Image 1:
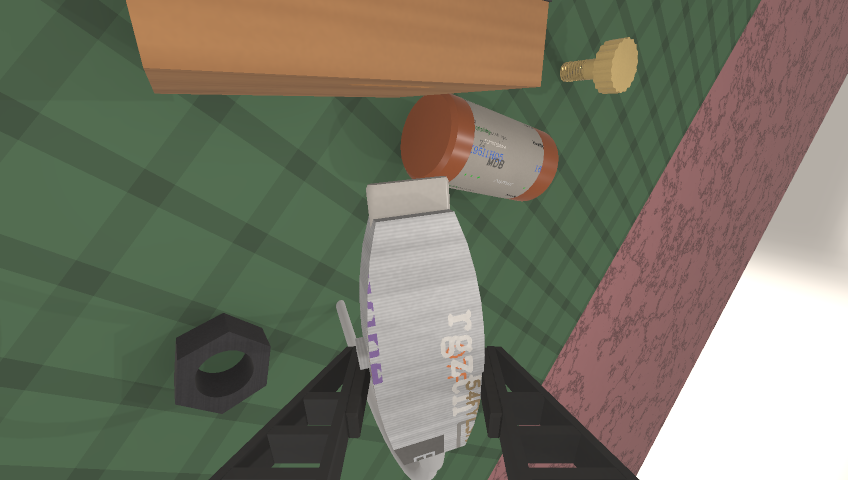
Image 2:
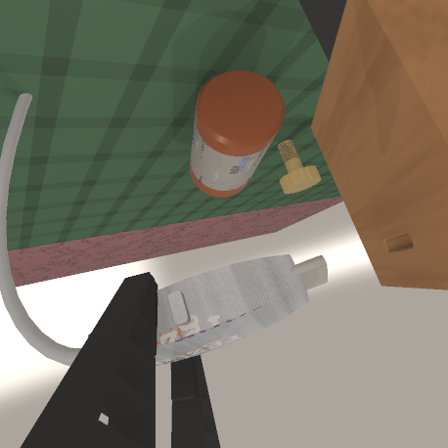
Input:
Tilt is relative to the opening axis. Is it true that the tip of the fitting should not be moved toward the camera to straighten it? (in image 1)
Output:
No

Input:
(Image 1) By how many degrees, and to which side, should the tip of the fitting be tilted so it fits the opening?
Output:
3° to the right

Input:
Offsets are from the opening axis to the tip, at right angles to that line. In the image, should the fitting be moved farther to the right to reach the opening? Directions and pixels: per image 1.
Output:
No

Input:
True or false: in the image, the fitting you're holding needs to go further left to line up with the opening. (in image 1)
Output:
True

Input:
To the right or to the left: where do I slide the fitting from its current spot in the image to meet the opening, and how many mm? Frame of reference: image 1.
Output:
To the left, 2 mm
